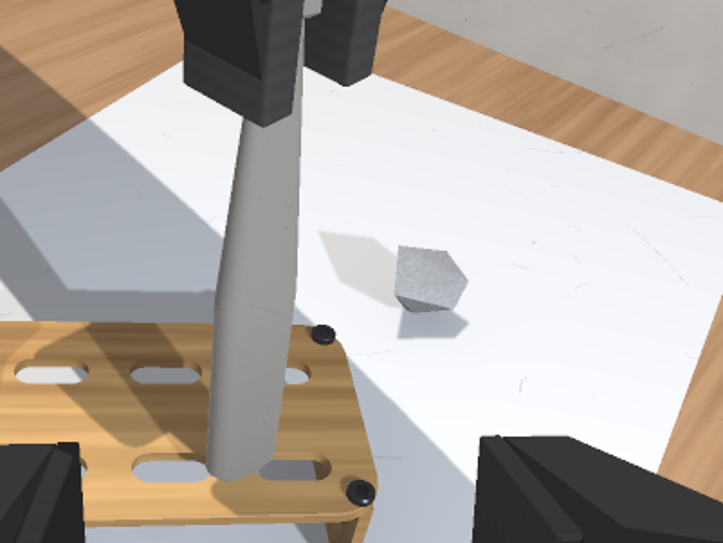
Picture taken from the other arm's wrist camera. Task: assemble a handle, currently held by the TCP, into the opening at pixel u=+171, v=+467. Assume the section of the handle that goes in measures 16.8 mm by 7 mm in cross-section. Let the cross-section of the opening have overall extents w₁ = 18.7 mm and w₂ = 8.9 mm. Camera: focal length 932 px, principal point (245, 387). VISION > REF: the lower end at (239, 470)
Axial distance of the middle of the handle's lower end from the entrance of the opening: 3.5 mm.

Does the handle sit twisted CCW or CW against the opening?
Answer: It sits twisted 23° CCW.

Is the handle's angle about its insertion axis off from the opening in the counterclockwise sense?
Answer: Yes.

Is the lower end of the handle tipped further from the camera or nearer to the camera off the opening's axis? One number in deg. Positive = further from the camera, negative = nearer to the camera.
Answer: +1

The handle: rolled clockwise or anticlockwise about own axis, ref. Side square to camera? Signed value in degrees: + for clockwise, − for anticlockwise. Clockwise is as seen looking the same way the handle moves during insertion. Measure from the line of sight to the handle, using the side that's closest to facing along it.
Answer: -32

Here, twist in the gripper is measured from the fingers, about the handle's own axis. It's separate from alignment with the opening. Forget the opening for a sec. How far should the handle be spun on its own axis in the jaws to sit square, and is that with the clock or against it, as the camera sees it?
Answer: 17 degrees against the clock

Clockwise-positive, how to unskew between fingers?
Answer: -17°

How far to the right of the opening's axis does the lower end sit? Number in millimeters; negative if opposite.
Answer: +15.6

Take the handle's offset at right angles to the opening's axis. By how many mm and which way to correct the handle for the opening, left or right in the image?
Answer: 15.6 mm left

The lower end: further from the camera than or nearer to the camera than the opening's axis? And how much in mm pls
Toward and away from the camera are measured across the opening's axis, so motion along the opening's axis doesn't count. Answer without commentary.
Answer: 1.4 mm nearer

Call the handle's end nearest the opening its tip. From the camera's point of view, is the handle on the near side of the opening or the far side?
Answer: The near side.

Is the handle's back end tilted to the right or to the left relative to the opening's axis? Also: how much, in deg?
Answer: 2° left

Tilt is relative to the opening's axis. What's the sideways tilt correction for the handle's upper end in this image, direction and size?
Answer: Right, 2°

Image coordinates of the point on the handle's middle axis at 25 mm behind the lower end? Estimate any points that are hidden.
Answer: (246, 395)

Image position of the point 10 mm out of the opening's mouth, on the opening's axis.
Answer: (174, 439)

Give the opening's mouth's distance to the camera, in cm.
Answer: 21.9 cm

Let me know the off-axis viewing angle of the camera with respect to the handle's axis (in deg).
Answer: 39

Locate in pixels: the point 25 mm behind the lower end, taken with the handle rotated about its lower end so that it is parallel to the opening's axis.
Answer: (251, 394)

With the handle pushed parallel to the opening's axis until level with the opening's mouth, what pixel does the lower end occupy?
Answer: (237, 479)

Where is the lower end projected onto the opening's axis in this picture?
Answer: (172, 457)
